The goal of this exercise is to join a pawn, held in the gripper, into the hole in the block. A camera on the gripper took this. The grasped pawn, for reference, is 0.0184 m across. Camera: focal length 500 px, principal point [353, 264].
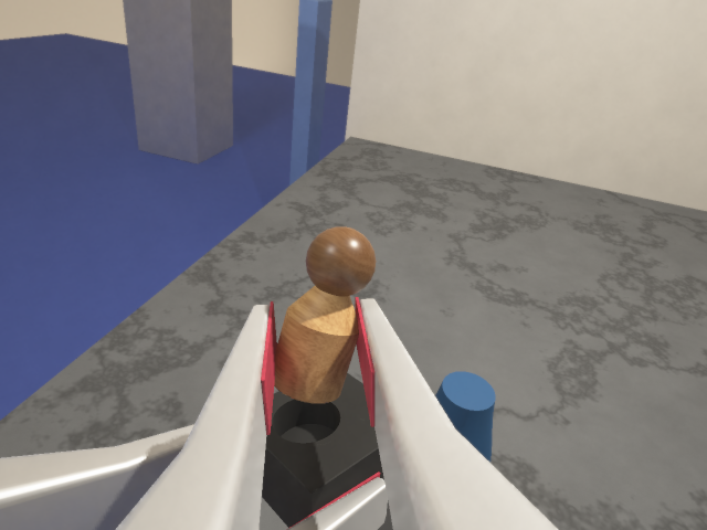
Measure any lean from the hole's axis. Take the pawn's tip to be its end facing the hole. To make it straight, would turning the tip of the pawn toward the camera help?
No
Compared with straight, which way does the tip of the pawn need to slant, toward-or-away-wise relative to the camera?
Away from the camera
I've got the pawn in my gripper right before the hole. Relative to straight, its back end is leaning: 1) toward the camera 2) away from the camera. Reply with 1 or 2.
2
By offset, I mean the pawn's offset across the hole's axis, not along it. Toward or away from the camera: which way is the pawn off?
Toward the camera
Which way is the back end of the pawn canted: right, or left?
It's canted right.
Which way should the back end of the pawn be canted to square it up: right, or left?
It should be canted left.
